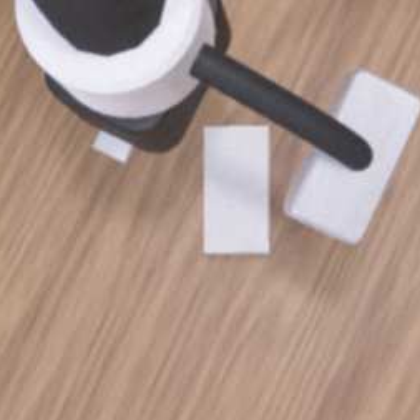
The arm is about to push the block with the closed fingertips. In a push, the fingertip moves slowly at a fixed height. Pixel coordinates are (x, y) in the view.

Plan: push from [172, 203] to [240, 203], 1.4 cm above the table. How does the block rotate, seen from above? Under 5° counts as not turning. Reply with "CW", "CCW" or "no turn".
CCW

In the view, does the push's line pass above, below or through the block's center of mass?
Below it

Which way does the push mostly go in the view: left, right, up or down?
right
